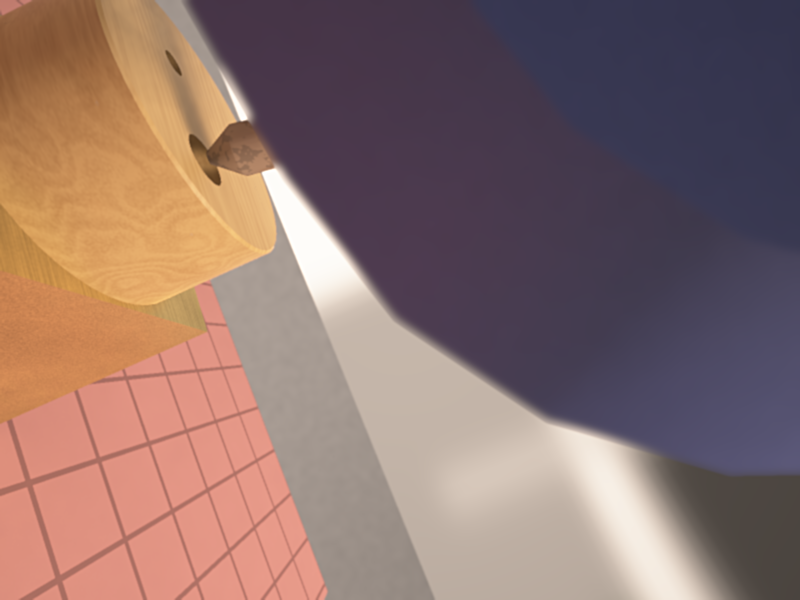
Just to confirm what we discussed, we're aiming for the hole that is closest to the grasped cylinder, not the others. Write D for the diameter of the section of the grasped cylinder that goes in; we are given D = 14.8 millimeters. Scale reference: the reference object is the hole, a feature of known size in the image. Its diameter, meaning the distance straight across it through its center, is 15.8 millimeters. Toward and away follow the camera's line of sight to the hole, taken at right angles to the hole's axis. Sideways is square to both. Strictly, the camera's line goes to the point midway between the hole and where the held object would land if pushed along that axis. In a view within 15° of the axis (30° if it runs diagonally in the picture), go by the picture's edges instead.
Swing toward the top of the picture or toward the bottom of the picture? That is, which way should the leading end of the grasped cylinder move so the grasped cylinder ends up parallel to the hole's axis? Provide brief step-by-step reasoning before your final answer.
Leading end at [209, 158]
10 mm back along its center line: [242, 149]
If it were straight, that would be at [240, 143]
The difference has a component of 6.2 px toward the bottom of the picture
At about 3.78 px/mm, that's 6.2 / 3.78 = 1.6 mm
Its back end leans asin(1.6 / 10) = 9° that way, so its leading end points toward the top of the picture
So: down

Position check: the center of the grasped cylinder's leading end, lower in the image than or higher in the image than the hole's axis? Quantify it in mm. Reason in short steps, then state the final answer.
Leading end at [209, 158], hole at [205, 160]
Gap along the axis ≈ 1.3 mm
Pushed straight in, it lands at [205, 160]
Its miss has a component of 0.3 px toward the top of the picture
Scale that way ≈ 3.78 px/mm
Offset = 0.3 / 3.78 = 0.1 mm
So: higher, 0.1 mm

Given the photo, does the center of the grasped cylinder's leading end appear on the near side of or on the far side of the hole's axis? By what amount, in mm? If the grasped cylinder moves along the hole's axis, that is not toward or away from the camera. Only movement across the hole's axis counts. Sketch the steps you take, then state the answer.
Leading end at [209, 158], hole at [205, 160]
Gap along the axis ≈ 1.3 mm
Pushed straight in, it lands at [205, 160]
Its miss has a component of 0.2 px to the near side
Scale that way ≈ 0.98 px/mm
Offset = 0.2 / 0.98 = 0.2 mm
So: near side, 0.2 mm

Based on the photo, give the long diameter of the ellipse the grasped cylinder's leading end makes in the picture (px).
14 px

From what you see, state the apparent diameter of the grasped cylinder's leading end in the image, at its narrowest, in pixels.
4 px

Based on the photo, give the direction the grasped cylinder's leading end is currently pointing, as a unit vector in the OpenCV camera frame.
[-0.97, 0.24, 0.03]
